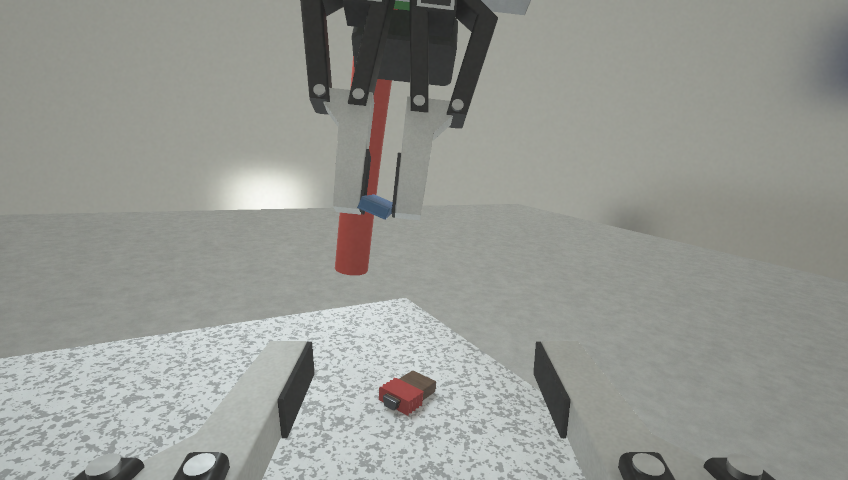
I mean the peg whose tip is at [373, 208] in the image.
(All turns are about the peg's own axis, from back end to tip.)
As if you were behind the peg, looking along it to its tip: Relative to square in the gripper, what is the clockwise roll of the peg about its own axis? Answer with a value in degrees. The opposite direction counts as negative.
-18

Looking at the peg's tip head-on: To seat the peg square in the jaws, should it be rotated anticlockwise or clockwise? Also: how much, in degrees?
Anticlockwise, 18 degrees
